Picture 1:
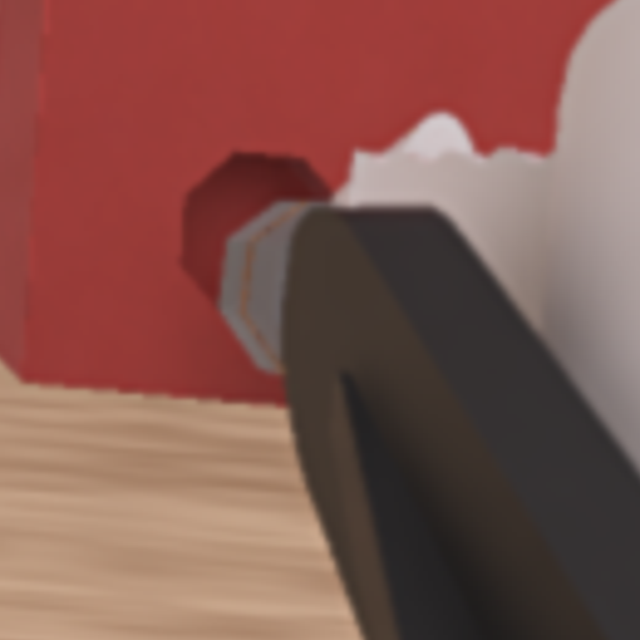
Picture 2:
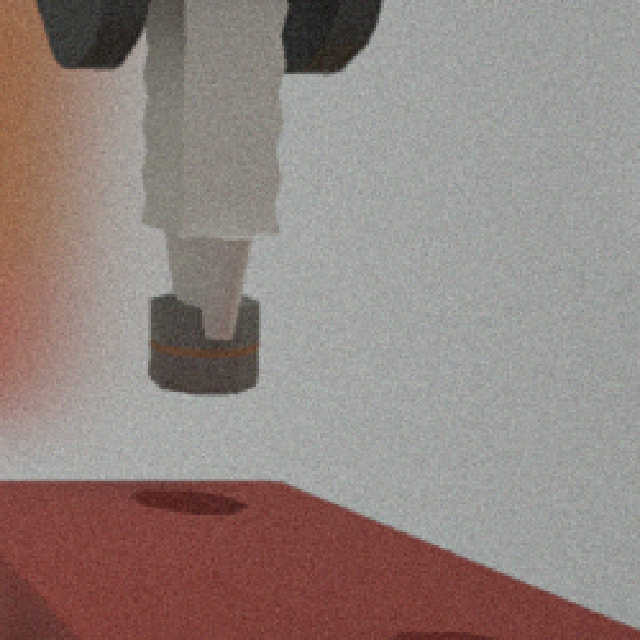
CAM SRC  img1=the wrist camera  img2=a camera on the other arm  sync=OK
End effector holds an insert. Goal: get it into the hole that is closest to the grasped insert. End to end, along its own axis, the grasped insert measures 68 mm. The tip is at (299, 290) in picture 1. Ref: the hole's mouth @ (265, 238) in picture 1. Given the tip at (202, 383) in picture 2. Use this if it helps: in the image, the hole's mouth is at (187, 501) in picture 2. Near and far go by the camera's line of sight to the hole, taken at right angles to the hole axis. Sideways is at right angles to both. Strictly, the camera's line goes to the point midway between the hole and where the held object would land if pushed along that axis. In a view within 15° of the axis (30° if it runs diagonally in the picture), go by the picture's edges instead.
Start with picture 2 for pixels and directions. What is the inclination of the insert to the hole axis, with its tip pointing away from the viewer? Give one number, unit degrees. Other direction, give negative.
7.3
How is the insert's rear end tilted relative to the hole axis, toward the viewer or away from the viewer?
toward
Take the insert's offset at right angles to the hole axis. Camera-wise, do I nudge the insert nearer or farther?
nearer
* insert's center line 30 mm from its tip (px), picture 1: (555, 327)
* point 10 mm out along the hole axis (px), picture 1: (317, 262)
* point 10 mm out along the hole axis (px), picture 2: (190, 407)
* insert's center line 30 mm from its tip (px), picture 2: (208, 97)
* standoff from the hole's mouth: 12.3 mm
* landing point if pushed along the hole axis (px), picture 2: (198, 498)
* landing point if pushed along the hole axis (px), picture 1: (237, 259)
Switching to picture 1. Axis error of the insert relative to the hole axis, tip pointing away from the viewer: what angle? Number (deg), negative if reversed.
-0.7
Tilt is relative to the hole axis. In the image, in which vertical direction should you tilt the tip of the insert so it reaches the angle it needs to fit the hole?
Up
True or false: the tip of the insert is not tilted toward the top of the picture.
True
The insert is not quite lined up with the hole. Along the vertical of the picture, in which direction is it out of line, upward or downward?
Downward
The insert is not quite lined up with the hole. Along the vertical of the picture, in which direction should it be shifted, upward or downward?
Upward
